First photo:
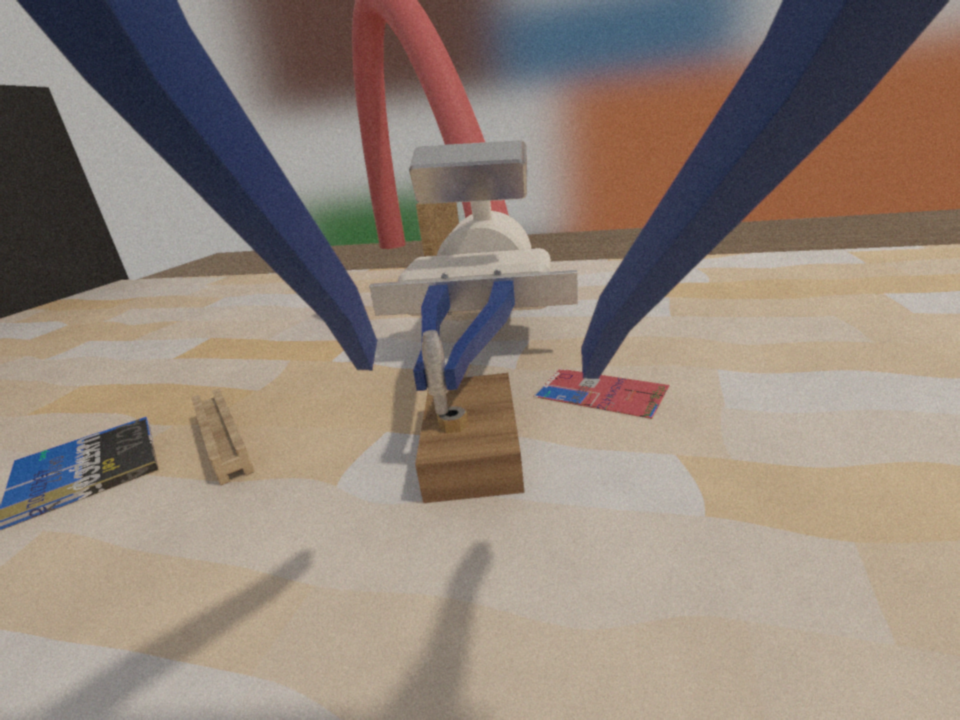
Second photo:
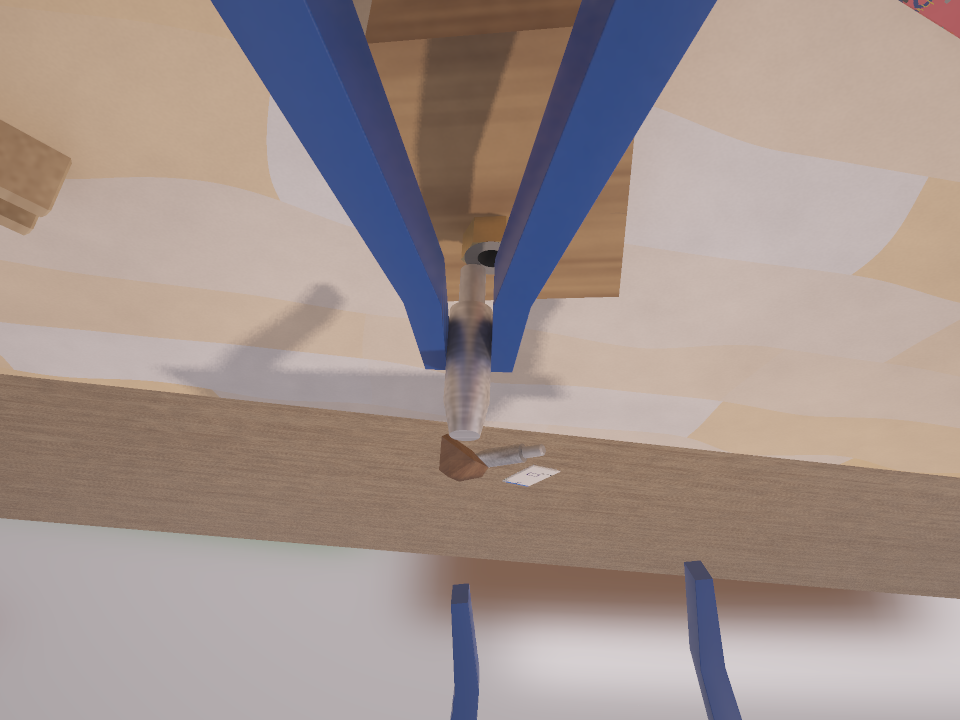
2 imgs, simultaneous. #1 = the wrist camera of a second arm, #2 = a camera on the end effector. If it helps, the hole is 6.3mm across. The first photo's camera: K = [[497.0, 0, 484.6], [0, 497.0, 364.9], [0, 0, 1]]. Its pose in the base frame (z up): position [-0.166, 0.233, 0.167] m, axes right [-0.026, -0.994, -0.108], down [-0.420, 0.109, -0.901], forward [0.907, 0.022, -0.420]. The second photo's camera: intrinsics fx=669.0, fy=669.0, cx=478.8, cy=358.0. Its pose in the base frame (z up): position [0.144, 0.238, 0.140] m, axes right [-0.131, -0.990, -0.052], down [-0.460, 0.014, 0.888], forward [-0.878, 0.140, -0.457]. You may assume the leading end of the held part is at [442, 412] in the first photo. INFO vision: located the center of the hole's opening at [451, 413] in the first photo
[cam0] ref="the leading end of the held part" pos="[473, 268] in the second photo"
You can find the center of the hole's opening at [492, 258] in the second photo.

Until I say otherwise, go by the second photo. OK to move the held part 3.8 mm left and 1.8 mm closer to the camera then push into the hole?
Not yet. That move goes the wrong way. Move the held part 3.8 mm right and 1.8 mm closer to the camera. Then push it straight in.
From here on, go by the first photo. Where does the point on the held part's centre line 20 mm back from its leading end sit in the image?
[436, 372]
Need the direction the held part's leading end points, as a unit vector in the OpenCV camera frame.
[0.10, 0.90, 0.42]
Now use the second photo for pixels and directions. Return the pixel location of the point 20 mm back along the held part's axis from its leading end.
[469, 350]
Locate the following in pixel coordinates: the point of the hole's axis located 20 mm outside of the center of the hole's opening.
[487, 340]
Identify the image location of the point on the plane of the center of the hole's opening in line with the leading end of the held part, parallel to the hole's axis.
[473, 262]
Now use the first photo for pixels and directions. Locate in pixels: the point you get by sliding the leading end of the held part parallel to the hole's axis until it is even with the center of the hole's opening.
[442, 415]
